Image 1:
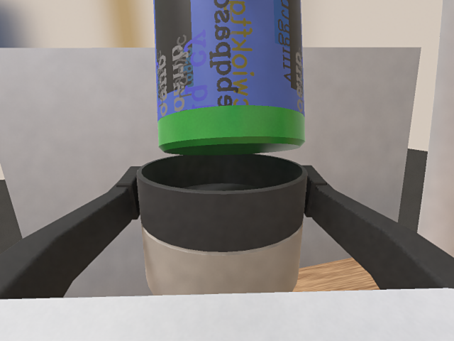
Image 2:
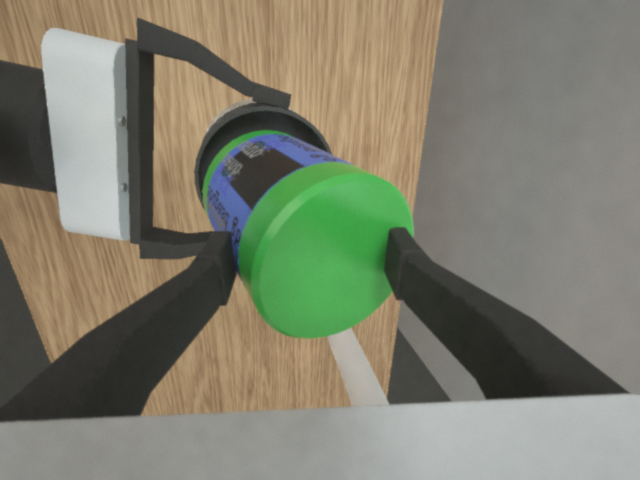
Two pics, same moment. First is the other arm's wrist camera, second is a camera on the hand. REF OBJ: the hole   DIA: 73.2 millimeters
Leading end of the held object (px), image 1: (231, 150)
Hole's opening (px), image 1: (222, 165)
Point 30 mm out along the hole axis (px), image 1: (222, 100)
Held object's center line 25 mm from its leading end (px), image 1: (229, 96)
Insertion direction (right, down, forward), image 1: [0.00, 0.97, 0.25]
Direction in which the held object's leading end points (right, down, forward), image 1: [0.03, 1.00, 0.01]
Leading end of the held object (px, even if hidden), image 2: (265, 192)
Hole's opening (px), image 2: (268, 181)
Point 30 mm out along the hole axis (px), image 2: (275, 200)
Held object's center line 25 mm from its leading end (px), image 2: (282, 209)
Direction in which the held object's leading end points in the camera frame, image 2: [-0.47, -0.43, 0.77]
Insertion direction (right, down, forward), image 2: [-0.24, -0.45, 0.86]
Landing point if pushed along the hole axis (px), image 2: (263, 188)
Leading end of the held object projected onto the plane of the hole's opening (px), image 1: (231, 166)

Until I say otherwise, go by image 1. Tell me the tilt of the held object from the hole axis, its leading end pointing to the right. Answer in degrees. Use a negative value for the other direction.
2

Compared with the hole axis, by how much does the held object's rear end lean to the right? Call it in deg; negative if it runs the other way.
-2

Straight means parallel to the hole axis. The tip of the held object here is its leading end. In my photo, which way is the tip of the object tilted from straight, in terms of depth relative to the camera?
Toward the camera

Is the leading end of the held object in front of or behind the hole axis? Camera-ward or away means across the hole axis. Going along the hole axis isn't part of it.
In front

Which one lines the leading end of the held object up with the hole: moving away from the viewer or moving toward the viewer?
Away
